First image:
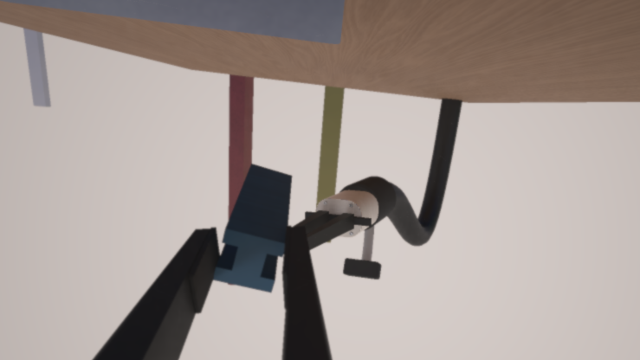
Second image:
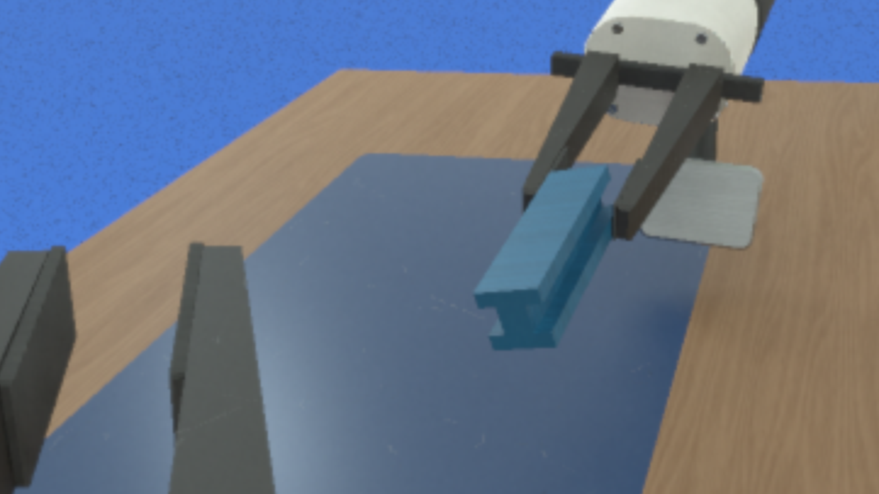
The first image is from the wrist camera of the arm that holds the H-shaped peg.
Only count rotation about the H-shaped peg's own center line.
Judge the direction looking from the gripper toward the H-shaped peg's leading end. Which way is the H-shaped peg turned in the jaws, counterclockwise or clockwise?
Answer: Clockwise
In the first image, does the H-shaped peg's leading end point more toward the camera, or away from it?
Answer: Away
